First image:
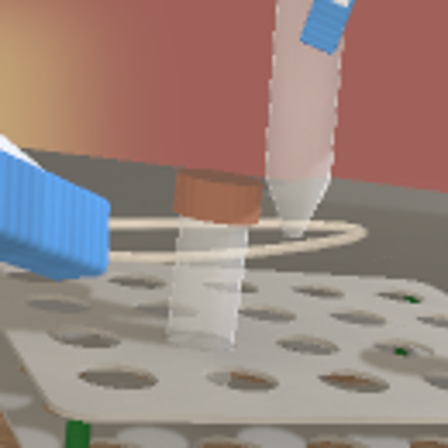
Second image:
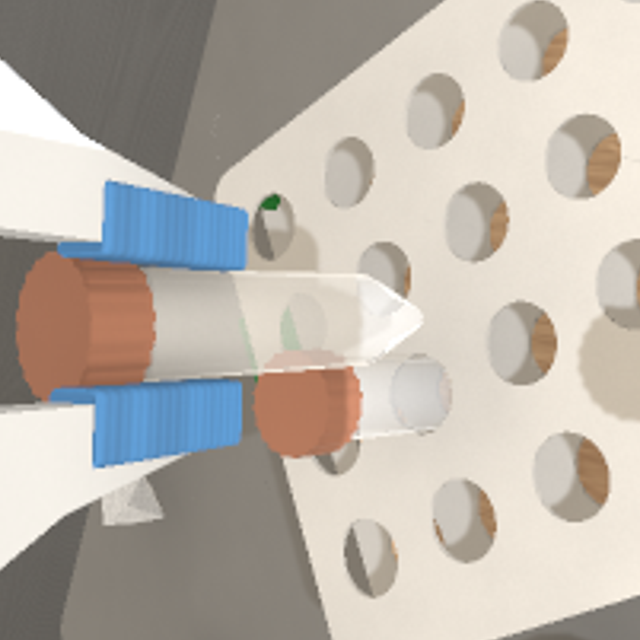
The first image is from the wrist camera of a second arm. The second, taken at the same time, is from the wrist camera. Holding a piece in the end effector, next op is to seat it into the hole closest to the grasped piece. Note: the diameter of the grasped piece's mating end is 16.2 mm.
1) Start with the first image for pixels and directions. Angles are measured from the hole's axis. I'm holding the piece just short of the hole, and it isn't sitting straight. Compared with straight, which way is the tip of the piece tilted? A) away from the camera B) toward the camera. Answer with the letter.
A

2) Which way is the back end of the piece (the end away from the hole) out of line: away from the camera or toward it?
Toward it

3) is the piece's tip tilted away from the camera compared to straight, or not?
yes

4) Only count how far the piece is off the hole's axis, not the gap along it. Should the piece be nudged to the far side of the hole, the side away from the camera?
No

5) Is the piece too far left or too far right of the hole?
left

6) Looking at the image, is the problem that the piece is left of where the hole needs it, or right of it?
It's left of it.

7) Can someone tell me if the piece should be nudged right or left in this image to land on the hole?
It should be nudged right.

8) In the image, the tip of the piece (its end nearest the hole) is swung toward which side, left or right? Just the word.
right
